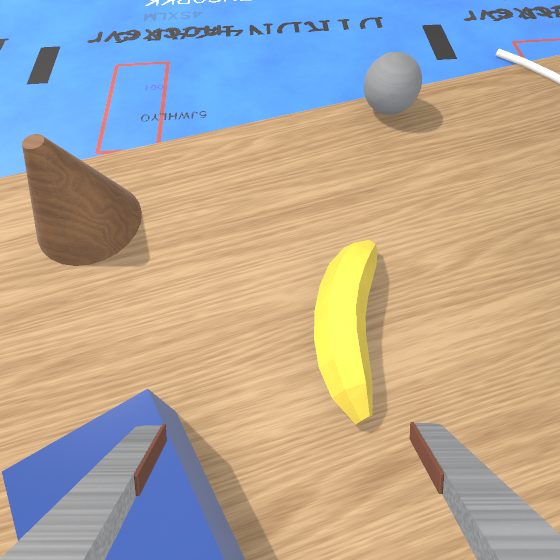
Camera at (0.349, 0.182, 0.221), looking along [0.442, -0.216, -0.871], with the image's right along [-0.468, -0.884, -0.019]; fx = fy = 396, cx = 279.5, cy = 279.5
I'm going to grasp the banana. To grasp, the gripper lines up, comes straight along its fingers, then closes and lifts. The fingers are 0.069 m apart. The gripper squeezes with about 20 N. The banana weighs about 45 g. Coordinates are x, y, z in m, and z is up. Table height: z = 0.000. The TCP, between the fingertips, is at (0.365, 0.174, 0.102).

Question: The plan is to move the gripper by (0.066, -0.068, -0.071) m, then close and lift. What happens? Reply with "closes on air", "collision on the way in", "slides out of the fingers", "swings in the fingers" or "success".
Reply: closes on air
